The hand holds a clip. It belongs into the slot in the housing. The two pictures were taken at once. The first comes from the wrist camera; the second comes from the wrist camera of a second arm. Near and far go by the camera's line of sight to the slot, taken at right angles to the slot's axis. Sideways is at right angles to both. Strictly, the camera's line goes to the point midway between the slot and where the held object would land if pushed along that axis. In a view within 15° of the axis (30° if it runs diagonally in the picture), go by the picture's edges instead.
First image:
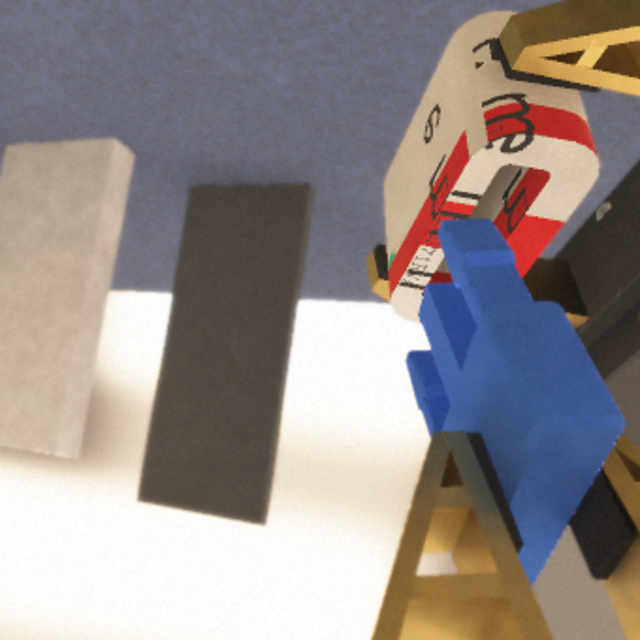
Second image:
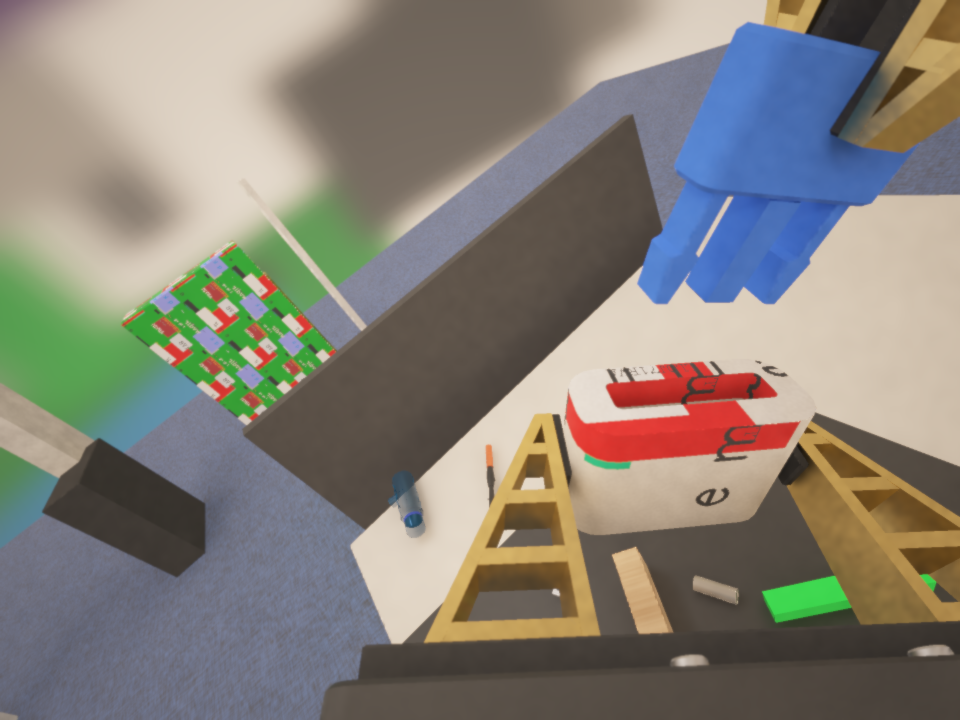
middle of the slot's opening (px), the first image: (480, 240)
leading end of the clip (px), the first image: (444, 296)
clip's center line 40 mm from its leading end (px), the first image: (529, 503)
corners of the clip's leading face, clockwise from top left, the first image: (441, 219), (492, 218), (447, 362), (403, 363)
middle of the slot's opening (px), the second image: (689, 390)
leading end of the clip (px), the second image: (707, 293)
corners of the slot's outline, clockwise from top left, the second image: (603, 383), (756, 371), (781, 396), (616, 410)
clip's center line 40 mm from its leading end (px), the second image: (848, 68)
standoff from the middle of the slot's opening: 18.1 mm
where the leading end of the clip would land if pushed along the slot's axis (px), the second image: (685, 362)
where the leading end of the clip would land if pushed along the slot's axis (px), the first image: (436, 217)
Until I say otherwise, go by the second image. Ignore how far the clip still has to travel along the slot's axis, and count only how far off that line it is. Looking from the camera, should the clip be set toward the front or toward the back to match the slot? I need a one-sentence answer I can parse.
It should be set toward the front.
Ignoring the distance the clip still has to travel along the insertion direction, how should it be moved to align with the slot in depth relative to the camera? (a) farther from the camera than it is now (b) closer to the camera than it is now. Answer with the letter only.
b
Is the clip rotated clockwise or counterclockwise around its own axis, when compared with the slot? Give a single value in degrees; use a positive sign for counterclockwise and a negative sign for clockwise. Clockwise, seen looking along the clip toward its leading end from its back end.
+9.2
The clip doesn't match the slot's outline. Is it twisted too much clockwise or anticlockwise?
anticlockwise
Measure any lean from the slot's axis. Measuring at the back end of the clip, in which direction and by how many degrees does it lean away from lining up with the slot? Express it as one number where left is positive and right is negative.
-12.7°
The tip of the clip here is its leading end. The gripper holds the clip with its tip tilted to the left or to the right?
The tip is tilted to the left.
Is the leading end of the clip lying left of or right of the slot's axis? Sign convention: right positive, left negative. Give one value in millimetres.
-2.7
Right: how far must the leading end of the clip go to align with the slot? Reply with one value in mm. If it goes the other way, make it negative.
+2.7
